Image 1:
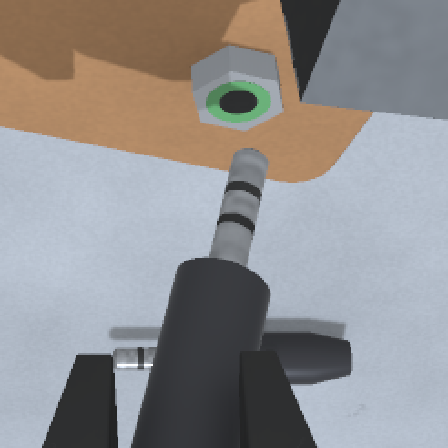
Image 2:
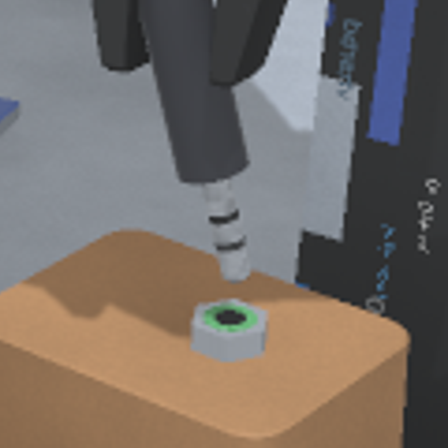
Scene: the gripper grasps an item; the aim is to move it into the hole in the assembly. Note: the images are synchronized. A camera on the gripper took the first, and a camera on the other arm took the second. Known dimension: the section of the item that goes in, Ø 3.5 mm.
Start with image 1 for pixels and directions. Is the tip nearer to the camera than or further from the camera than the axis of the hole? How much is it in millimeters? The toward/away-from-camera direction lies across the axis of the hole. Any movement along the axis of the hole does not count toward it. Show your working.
Image 1: tip at (251,155), hole at (238,102)
Image 2: tip at (238,278), hole at (230,318)
Let g be the gap along the axis, d the offset away from image 1's camera, and s the offset to the right in image 1
s ≈ 0.9 mm
In image 1 it looks 5.2 mm out along the axis: 0.8 g + 0.61 d = 5.2
In image 2 it looks 4.7 mm out along the axis: 0.88 g - 0.47 d - 0.08 s = 4.7
Solving: g = 5.9 mm, d = 0.8 mm
Answer: 0.8 mm further
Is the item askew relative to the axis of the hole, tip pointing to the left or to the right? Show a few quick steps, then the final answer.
Tip at (251,155)
20 mm back along its center line: (208,348)
If it were straight, that would be at (268,355)
The difference has a component of 59.2 px to the left
At about 11.77 px/mm, that's 59.2 / 11.77 = 5.0 mm
Its rear end leans asin(5.0 / 20) = 14° that way, so its tip points to the right
Answer: Right
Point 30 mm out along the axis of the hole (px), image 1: (260,399)
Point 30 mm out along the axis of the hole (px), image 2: (239,86)
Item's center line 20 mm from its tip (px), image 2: (202,121)
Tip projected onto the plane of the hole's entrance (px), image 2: (236,322)
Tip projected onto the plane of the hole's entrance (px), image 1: (247,106)
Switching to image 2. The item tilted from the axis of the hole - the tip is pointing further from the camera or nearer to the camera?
Nearer
